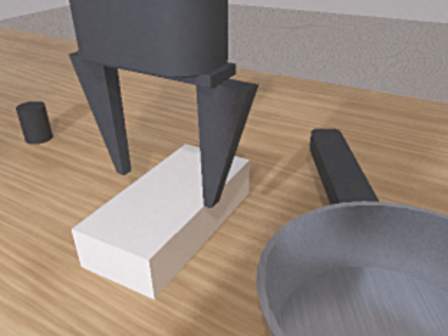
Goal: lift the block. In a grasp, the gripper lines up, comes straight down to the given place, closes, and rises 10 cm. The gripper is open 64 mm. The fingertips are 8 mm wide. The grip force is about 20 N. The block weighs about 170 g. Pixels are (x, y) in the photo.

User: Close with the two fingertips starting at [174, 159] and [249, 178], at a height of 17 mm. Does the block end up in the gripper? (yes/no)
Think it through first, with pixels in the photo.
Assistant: Way in: clear.
The fingers overlap it by 11 mm from their tips.
Width at the pads: 53 mm
Once gripped, the pads press on it head-on.
Weight: about 170 g
Center of mass: [172, 208], 53 mm horizontally from the middle of where it's gripped
The pads can hold that.
Answer: yes
